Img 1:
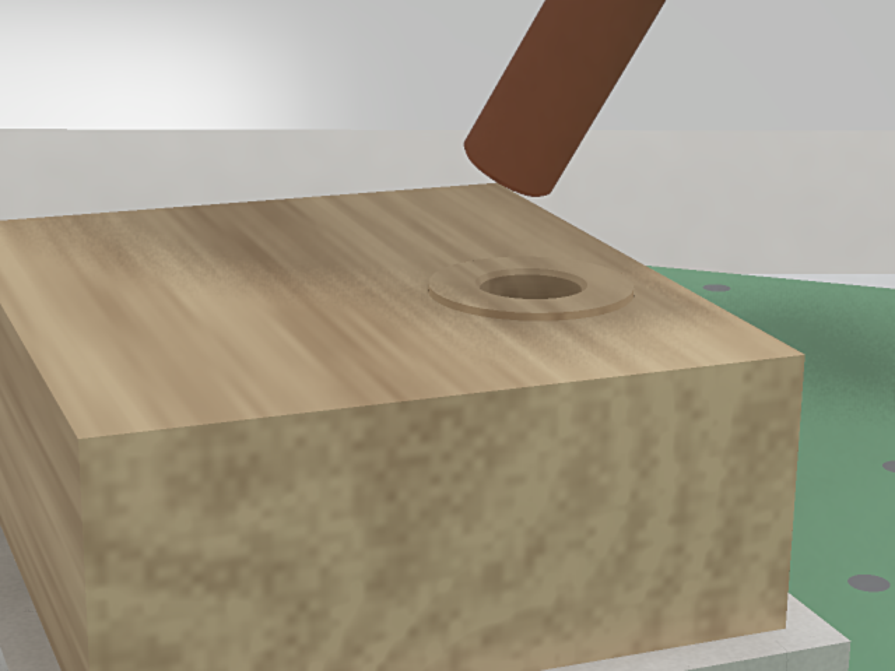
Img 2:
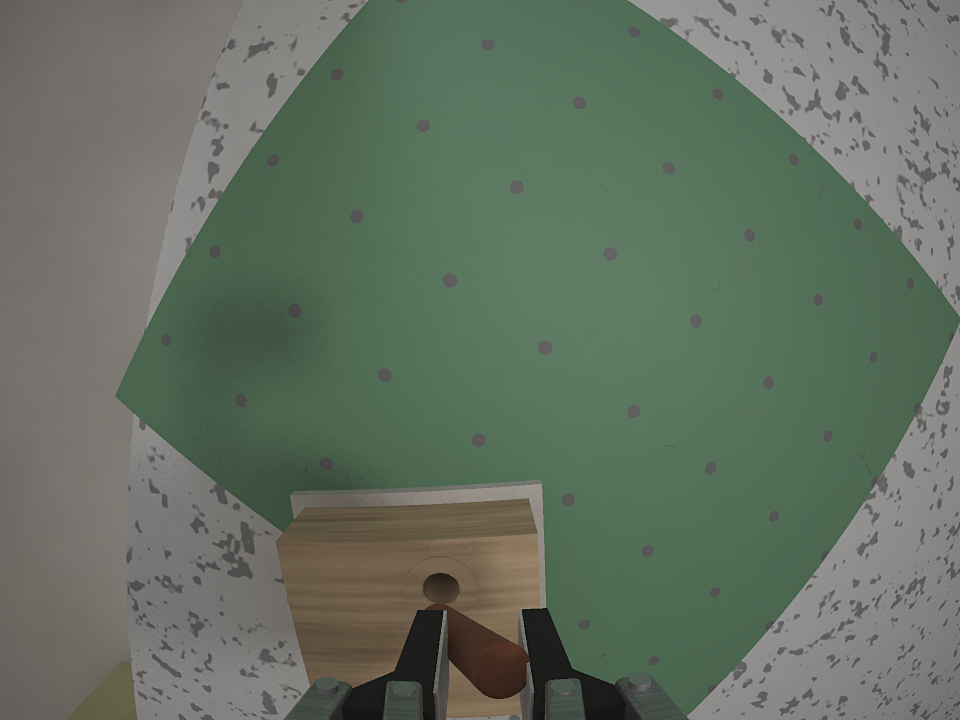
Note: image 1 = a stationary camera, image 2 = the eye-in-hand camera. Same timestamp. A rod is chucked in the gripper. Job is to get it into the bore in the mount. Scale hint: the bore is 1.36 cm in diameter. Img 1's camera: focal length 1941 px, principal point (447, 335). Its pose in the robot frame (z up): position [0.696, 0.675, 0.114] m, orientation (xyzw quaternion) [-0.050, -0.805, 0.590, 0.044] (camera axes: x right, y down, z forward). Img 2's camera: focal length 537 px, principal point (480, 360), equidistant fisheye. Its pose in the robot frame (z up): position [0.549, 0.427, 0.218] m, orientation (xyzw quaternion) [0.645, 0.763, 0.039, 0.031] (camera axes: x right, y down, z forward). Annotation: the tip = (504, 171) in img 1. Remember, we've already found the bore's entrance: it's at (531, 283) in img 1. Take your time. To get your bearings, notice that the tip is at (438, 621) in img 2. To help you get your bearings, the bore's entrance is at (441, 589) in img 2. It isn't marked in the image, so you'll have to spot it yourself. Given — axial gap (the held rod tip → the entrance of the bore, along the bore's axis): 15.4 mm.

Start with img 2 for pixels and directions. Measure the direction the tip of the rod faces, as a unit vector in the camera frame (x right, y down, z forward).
[-0.25, 0.32, 0.91]
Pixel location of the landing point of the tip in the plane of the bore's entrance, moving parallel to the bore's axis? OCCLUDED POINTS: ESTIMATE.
(441, 598)
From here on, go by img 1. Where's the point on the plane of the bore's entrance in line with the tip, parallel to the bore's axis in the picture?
(502, 285)
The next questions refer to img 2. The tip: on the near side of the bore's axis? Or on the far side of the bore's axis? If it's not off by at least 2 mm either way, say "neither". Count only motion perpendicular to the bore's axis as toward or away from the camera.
Far side
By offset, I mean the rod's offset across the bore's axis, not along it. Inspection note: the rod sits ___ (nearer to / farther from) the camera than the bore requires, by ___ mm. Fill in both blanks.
Farther from, 4.0 mm
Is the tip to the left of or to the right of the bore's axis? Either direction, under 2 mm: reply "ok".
ok
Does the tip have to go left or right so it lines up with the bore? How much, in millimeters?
0.5 mm left
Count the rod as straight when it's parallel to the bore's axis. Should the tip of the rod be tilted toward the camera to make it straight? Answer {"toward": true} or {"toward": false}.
{"toward": true}
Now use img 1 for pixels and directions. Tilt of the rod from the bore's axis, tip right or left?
Left
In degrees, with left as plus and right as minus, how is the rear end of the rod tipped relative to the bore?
-27.9°
